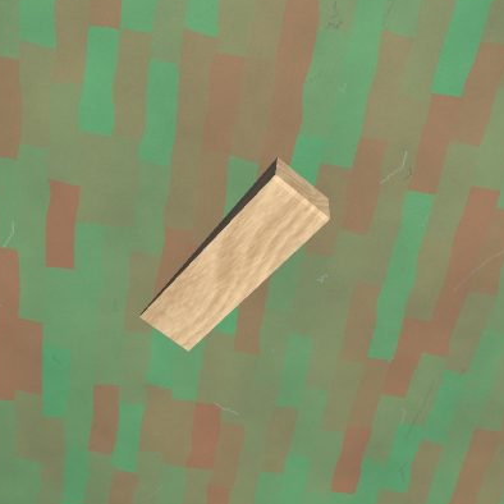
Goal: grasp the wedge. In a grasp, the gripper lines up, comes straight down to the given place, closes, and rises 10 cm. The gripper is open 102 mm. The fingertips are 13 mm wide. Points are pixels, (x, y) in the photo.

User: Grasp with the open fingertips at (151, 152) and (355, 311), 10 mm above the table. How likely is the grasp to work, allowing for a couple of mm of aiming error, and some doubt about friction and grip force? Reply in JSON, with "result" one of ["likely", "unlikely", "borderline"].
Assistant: {"result": "likely"}
